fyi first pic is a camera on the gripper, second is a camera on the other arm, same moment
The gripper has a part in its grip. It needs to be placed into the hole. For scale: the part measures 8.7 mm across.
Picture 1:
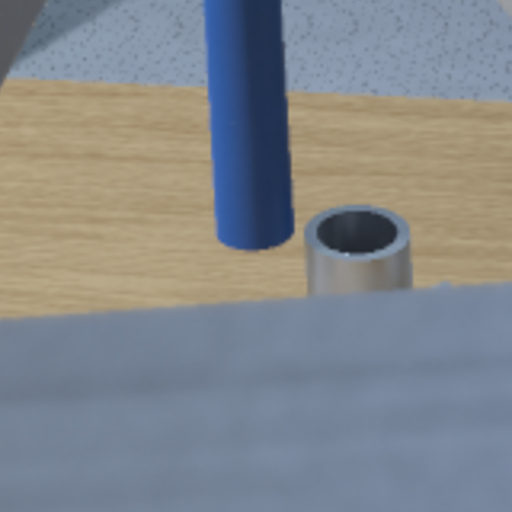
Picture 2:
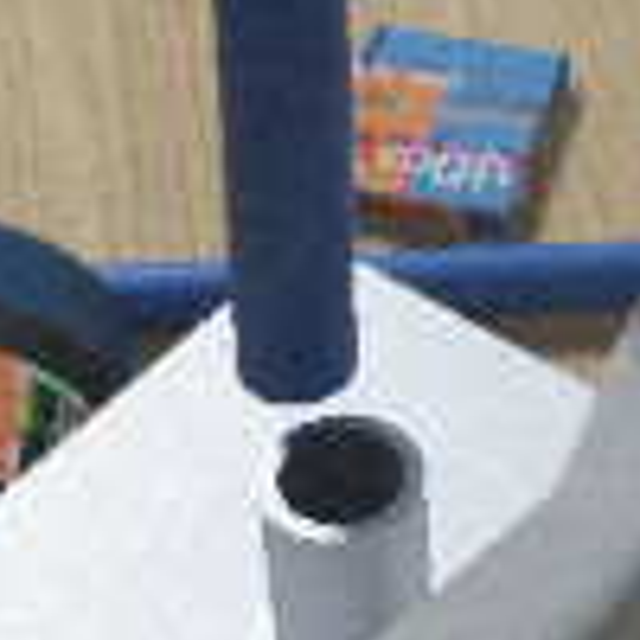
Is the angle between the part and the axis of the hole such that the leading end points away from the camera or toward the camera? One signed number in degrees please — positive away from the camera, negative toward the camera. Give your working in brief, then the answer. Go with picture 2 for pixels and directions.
If it were straight, the part would be seen about 43° from end-on
It's seen about 44° from end-on
Its top leans 44 - 43 = 1° away from the camera, so its leading end points toward the camera
=> -1
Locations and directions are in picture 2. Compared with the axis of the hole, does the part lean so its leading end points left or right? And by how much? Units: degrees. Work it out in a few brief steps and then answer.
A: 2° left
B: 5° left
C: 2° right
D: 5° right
Leading end at [296, 363]
30 mm back along its center line: [282, 42]
If it were straight, that would be at [264, 48]
The difference has a component of 18.5 px right
At about 15.72 px/mm, that's 18.5 / 15.72 = 1.2 mm
Its top leans asin(1.2 / 30) = 2° that way, so its leading end points left
=> A
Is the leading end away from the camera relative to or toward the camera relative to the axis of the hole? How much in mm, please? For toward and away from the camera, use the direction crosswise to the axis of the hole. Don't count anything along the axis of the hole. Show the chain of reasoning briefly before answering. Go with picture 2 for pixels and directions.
Picture 2: leading end at [296, 363], hole at [340, 476]
Picture 1: leading end at [255, 230], hole at [357, 231]
Let g be the gap along the axis, d the offset away from picture 2's camera, and s the offset to the right in picture 2
s ≈ -2.3 mm
In picture 2 it looks 8.4 mm out along the axis: 0.66 g + 0.75 d + 0.01 s = 8.4
In picture 1 it looks -11.1 mm across the axis (right is positive): -0.98 d + 0.2 s = -11.1
Solving: g = 0.4 mm, d = 10.9 mm
=> away, 10.9 mm
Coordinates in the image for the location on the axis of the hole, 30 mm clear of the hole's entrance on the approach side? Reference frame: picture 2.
[312, 161]
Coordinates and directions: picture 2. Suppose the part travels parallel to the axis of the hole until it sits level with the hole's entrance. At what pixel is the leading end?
[296, 366]
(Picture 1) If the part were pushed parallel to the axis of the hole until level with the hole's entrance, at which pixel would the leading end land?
[255, 233]
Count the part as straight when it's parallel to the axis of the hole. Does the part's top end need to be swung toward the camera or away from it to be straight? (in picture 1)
The top end needs to be swung toward the camera.
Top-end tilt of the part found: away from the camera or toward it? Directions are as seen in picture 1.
The top end is tilted 2° away from the camera.
